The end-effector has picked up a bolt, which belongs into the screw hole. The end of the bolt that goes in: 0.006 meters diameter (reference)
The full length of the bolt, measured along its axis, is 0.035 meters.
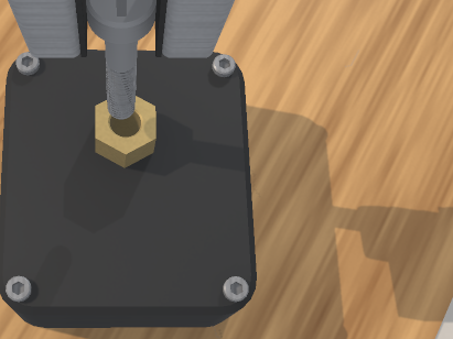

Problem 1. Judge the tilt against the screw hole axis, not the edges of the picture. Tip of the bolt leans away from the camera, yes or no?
No
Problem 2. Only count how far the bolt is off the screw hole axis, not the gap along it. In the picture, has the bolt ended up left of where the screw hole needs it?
Yes
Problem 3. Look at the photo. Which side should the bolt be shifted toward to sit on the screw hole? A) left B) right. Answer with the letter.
B
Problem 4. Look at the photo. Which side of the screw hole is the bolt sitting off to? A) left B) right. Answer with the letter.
A
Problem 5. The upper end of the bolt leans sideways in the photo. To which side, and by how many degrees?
Left, 2°
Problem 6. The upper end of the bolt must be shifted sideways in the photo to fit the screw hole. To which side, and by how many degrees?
Right, 2°
